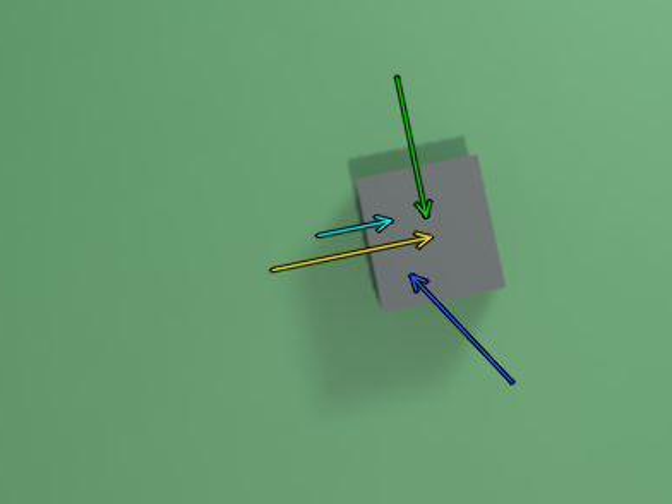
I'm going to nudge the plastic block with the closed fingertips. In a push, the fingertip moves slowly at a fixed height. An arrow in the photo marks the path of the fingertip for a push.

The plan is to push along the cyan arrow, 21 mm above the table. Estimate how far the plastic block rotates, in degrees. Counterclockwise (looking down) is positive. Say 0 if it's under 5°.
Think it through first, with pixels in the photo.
The push goes from (317, 235) to (390, 220).
In the photo, it goes mostly right.
The center of mass is at (428, 235).
The push's line passes above the center of mass.
Pushing right, above the center of mass, turns it clockwise.
Answer: -10
